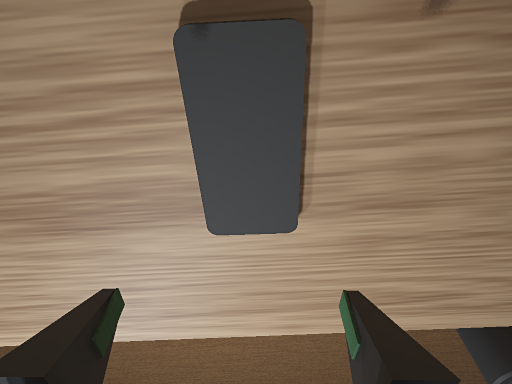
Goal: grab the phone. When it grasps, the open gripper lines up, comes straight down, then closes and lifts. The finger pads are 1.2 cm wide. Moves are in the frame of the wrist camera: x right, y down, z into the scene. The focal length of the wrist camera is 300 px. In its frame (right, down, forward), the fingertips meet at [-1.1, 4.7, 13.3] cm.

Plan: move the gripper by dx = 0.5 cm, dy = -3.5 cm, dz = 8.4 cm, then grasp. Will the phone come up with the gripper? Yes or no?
Yes

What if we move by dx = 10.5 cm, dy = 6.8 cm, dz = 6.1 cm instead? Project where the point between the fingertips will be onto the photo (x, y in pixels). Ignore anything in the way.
[401, 368]

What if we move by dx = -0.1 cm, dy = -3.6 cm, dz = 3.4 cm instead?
[235, 210]

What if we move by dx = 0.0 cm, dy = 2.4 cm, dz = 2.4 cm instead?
[235, 325]

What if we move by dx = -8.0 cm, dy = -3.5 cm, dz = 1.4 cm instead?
[70, 215]
